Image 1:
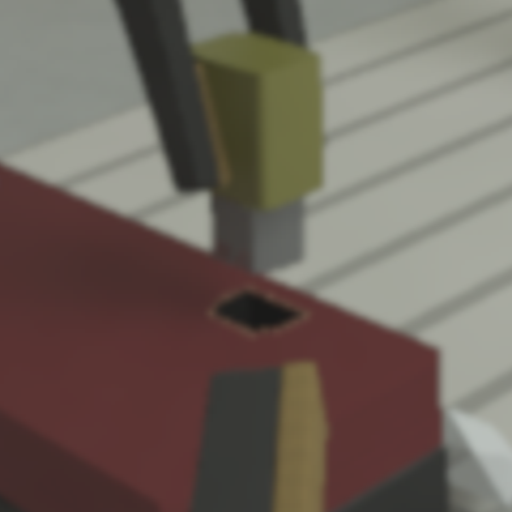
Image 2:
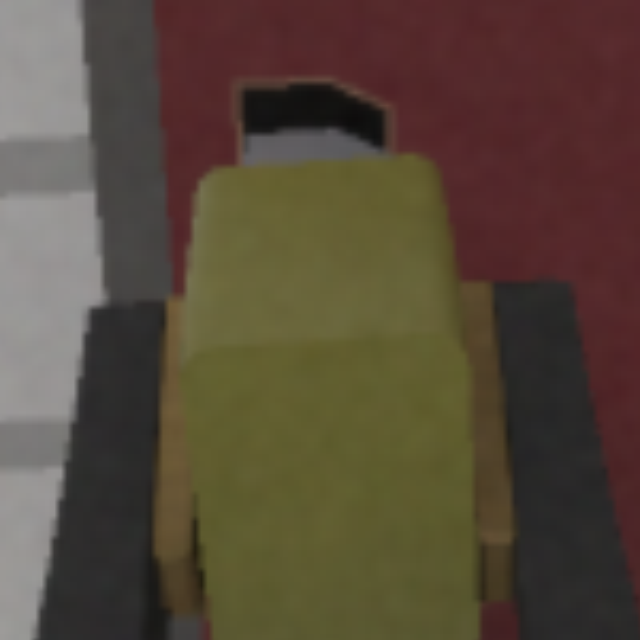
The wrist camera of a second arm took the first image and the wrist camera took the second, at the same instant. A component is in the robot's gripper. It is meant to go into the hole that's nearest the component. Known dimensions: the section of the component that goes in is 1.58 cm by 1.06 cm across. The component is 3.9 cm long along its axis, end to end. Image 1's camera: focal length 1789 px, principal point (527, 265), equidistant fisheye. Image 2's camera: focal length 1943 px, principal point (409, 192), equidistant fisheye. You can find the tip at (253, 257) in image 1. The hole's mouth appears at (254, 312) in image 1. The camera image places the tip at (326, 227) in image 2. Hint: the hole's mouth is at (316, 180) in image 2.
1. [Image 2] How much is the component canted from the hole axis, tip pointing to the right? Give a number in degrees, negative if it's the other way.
3
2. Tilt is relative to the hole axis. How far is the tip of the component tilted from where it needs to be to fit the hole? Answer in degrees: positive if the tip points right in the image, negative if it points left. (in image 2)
+3°
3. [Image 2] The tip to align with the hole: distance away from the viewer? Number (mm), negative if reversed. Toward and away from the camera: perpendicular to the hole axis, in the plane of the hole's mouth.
1.1
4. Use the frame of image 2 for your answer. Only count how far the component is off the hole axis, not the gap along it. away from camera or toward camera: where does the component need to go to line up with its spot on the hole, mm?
away from camera, 1.1 mm
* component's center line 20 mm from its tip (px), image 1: (251, 153)
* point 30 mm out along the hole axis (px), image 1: (242, 162)
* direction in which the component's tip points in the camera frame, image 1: [-0.03, 0.91, 0.40]
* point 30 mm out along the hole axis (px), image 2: (346, 359)
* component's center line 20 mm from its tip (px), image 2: (330, 355)
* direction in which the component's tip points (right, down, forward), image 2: [-0.05, -0.40, 0.92]
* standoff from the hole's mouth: 11.5 mm
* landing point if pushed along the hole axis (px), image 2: (315, 167)
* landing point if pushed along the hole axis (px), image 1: (258, 314)
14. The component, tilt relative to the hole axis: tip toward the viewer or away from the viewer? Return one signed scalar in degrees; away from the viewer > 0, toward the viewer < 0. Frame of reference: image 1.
-2
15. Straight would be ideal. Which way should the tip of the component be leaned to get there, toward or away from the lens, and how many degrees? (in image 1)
Away from the lens, 2°
